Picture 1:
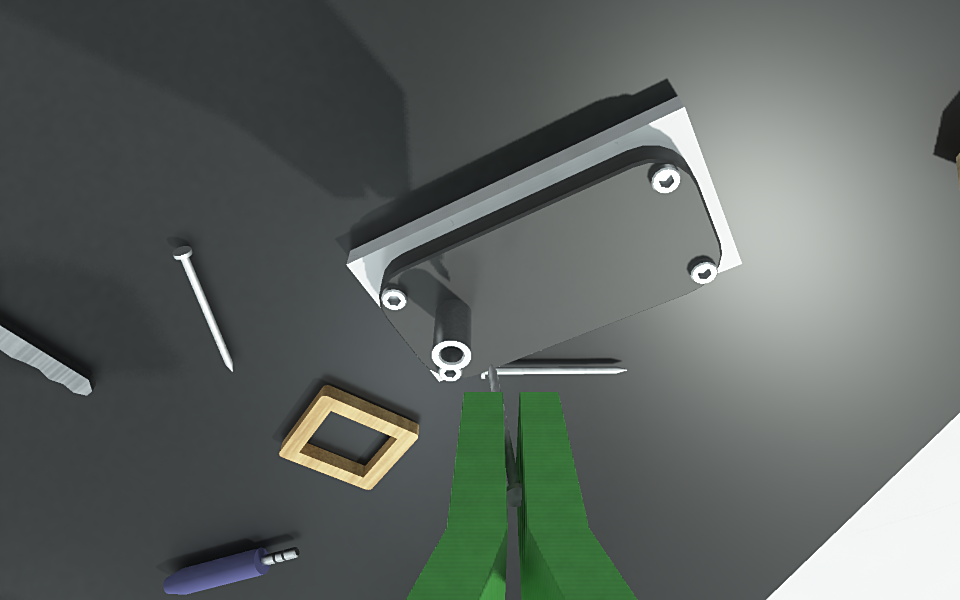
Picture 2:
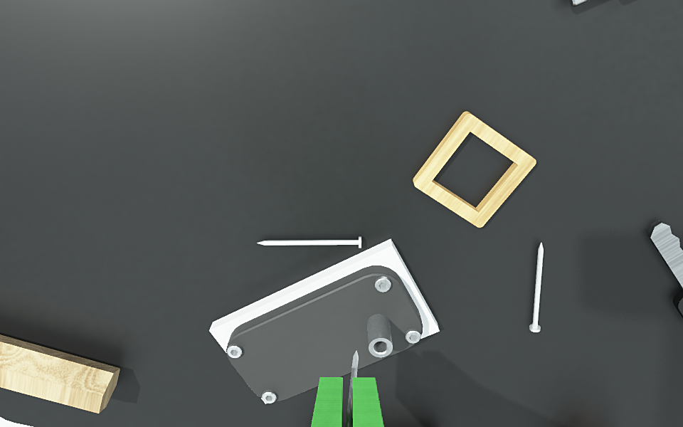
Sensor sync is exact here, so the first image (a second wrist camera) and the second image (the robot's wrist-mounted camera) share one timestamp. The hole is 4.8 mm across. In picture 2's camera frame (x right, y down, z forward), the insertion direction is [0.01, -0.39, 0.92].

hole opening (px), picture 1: (451, 355)
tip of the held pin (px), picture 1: (491, 364)
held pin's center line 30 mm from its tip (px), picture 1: (509, 461)
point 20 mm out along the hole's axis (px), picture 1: (448, 426)
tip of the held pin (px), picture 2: (356, 350)
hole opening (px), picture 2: (380, 347)
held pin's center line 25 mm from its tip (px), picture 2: (349, 414)
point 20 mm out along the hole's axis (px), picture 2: (384, 389)
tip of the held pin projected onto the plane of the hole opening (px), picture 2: (356, 346)
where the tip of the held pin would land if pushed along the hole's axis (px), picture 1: (490, 357)
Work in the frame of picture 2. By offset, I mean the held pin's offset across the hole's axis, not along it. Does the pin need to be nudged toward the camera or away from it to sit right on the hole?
Away from it
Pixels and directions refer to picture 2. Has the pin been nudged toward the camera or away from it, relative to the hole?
Toward it
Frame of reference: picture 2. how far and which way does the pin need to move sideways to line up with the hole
8.4 mm right
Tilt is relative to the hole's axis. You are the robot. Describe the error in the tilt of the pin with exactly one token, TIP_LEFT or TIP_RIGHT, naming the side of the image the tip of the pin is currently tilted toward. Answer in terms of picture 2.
TIP_RIGHT
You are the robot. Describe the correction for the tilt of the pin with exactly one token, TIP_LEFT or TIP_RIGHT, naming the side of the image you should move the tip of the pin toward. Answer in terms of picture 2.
TIP_LEFT
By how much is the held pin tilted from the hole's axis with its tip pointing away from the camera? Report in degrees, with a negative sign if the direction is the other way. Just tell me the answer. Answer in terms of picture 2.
-9
